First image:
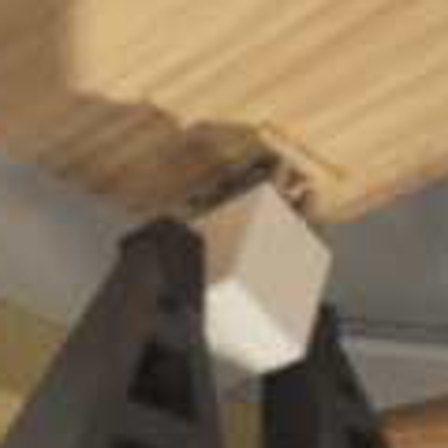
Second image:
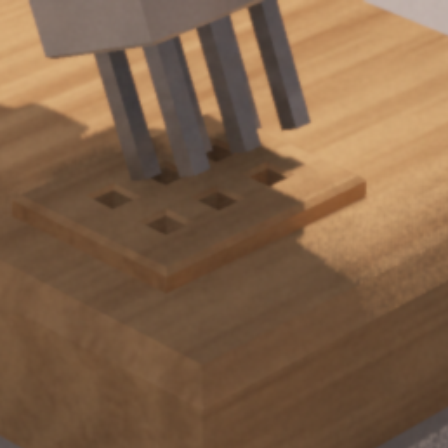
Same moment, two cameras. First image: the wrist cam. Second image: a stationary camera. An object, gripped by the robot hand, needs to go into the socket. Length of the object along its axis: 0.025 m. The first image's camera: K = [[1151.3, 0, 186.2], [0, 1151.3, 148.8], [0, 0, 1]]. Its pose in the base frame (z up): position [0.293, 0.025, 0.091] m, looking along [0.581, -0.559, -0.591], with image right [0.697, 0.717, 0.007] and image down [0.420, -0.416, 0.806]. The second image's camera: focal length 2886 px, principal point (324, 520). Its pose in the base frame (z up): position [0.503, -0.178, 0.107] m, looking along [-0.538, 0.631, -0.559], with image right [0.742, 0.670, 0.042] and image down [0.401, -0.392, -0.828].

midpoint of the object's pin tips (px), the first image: (262, 194)
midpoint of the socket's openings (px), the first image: (243, 194)
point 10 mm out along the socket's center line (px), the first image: (246, 266)
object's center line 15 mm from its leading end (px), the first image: (231, 278)
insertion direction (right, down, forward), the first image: [-0.01, -0.81, 0.59]
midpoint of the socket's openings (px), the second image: (191, 184)
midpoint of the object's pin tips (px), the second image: (221, 151)
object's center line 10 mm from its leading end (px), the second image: (181, 11)
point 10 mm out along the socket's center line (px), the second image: (193, 52)
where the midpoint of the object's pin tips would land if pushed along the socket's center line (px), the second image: (221, 170)
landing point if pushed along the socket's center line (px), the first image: (262, 183)
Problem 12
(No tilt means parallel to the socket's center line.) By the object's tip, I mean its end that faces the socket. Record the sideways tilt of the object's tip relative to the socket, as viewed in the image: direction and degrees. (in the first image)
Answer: Right, 15°
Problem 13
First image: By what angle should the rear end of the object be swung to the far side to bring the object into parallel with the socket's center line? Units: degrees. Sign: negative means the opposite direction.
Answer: 19
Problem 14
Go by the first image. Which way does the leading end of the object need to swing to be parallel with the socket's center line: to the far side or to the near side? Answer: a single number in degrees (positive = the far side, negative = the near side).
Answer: -19
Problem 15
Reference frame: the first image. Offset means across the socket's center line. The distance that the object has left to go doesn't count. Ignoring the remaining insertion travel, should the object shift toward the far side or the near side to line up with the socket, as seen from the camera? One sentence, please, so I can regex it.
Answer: It should shift toward the far side.
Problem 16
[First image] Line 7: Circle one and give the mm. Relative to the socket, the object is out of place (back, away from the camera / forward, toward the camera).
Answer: Forward, toward the camera, 2.0 mm
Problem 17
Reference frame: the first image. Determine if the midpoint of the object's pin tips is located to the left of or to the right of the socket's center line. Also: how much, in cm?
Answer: 0.23 cm right
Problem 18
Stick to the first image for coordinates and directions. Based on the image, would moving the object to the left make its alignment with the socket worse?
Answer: No
